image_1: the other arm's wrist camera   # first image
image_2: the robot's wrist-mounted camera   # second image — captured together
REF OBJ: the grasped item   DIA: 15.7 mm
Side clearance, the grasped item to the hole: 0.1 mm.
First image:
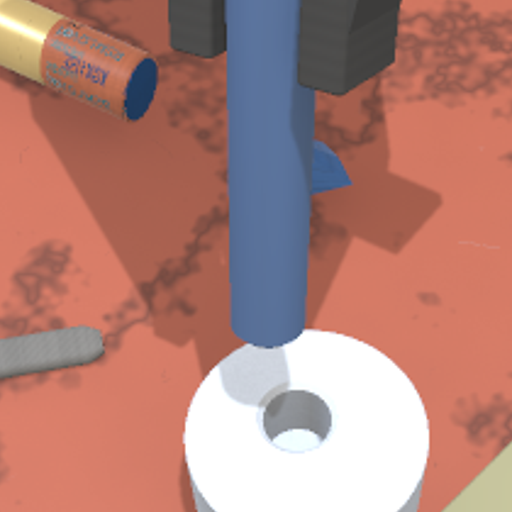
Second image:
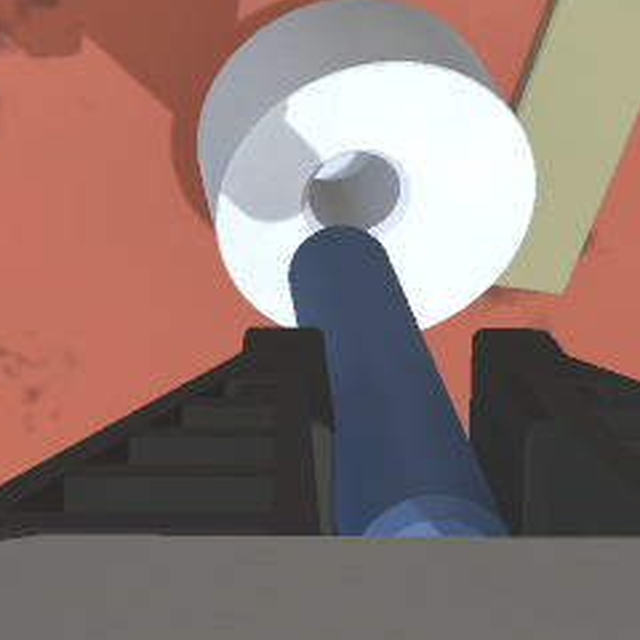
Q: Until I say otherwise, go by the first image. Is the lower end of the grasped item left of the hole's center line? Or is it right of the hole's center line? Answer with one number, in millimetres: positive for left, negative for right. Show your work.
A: Tip at (267, 328), hole at (297, 416)
Gap along the axis ≈ 25.3 mm
Pushed straight in, it lands at (271, 392)
Its miss has a component of 24.7 px left
Scale that way ≈ 4.36 px/mm
Offset = 24.7 / 4.36 = 5.7 mm
Final answer: 5.7
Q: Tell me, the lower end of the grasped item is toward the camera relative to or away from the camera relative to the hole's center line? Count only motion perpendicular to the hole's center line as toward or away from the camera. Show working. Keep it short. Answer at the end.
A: The first image: tip at (267, 328), hole at (297, 416)
The second image: tip at (339, 272), hole at (356, 197)
Let g be the gap along the axis, d the offset away from the first image's camera, and s the offset to the right in the first image
s ≈ -5.7 mm
In the first image it looks 18.3 mm out along the axis: 0.5 g + 0.86 d + 0.02 s = 18.3
In the second image it looks 9.4 mm out along the axis: 0.55 g - 0.82 d - 0.15 s = 9.4
Solving: g = 25.4 mm, d = 6.6 mm
Final answer: away
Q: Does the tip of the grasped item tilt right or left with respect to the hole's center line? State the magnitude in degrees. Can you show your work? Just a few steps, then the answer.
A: Tip at (267, 328)
50 mm back along its center line: (271, 102)
If it were straight, that would be at (257, 161)
The difference has a component of 15.8 px right
At about 5.7 px/mm, that's 15.8 / 5.7 = 2.8 mm
Its rear end leans asin(2.8 / 50) = 3° that way, so its tip points left
Final answer: 3 degrees left
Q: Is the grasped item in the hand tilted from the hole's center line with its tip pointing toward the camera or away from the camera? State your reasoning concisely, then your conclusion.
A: Tip at (267, 328)
50 mm back along its center line: (271, 102)
If it were straight, that would be at (257, 161)
The difference has a component of 68.5 px away from the camera
At about 4.59 px/mm, that's 68.5 / 4.59 = 14.9 mm
Its rear end leans asin(14.9 / 50) = 17° that way, so its tip points toward the camera
Final answer: toward
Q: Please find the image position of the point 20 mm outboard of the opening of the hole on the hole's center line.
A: (296, 368)
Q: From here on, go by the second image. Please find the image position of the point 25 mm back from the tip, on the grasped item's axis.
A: (356, 327)
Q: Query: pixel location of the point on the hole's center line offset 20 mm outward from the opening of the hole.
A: (383, 263)
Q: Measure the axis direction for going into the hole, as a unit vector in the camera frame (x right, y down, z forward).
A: [-0.20, -0.51, 0.84]
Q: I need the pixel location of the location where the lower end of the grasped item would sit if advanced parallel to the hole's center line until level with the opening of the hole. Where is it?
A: (308, 187)
